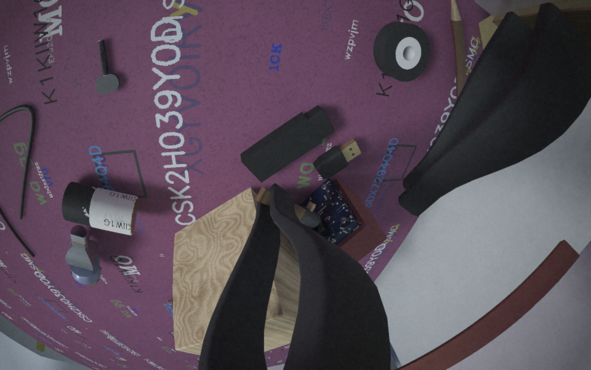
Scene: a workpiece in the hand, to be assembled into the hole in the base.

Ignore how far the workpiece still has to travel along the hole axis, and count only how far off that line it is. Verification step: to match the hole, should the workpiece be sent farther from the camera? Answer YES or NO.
YES

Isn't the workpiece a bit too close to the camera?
Yes

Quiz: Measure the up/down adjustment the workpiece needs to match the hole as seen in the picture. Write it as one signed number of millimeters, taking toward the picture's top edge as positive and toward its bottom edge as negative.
-3.7 mm

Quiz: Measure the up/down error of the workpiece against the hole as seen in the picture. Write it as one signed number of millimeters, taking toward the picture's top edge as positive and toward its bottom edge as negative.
+3.7 mm
